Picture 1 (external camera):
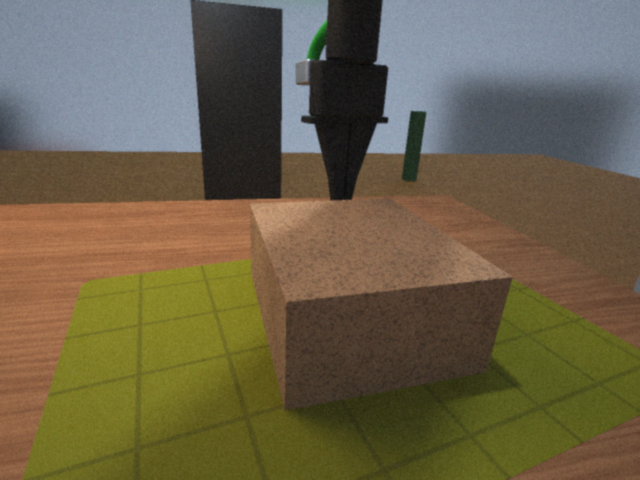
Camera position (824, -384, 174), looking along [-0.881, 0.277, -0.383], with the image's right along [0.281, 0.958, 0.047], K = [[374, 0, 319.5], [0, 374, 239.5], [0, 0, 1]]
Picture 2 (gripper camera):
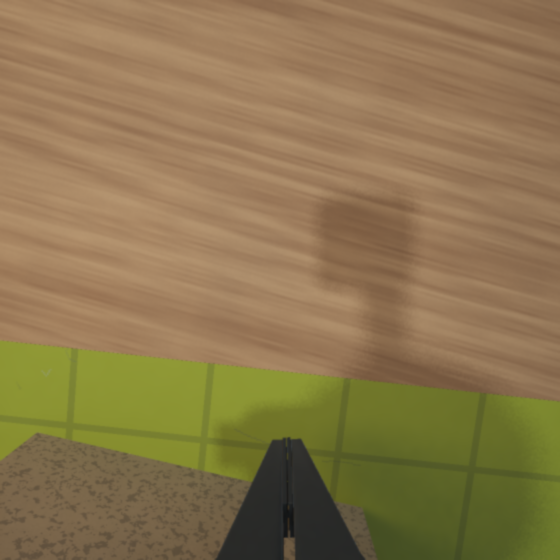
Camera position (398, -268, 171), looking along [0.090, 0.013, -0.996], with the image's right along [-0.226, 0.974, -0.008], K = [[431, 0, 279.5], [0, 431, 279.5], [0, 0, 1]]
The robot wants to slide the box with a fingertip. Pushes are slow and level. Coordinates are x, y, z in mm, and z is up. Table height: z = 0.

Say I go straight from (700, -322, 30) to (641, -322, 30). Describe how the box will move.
It slides, and turns clockwise by about 5° (seen from above).
